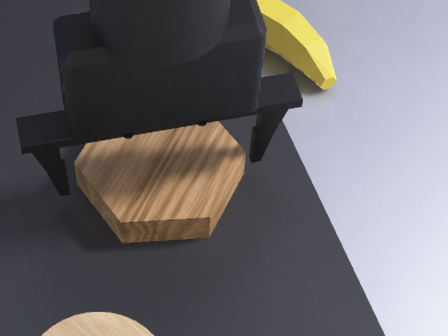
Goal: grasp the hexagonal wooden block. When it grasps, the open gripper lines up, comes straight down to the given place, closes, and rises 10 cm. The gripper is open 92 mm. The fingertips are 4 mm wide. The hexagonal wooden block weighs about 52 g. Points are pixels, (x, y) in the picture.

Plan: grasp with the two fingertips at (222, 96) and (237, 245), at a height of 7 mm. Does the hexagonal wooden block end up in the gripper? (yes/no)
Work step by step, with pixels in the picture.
Way in: clear.
The fingers overlap it by 11 mm from their tips.
They meet a corner or a slope.
That's too steep for friction to hold.
Answer: no
